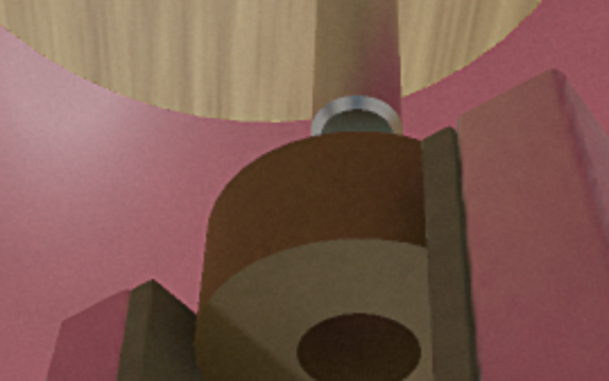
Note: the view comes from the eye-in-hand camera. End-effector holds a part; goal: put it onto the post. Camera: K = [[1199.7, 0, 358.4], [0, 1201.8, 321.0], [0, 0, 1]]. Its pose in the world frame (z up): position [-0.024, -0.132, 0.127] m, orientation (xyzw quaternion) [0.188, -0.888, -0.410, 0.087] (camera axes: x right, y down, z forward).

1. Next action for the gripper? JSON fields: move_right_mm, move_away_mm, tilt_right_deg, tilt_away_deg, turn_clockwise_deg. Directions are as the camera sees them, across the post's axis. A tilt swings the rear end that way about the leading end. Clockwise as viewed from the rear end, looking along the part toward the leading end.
{"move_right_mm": -0.2, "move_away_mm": -0.1, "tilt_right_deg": 0, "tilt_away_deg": 0, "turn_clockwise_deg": 0}
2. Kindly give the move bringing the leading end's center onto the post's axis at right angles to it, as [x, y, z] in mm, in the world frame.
[0.2, 0.0, 0.0]
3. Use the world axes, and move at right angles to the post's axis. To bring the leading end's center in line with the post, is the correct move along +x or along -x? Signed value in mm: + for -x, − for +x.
-0.2
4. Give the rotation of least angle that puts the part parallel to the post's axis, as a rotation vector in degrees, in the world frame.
[0, 0, 0]
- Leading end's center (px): (358, 245)
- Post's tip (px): (357, 137)
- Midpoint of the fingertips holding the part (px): (358, 287)
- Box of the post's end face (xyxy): [320, 109, 393, 165]
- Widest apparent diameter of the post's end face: 73 px
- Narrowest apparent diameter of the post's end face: 56 px
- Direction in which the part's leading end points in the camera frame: [0.00, -0.76, 0.65]
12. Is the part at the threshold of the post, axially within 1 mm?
No
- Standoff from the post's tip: 12.3 mm
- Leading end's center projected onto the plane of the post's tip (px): (358, 138)
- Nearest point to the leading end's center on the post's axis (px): (356, 244)
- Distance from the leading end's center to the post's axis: 0.2 mm
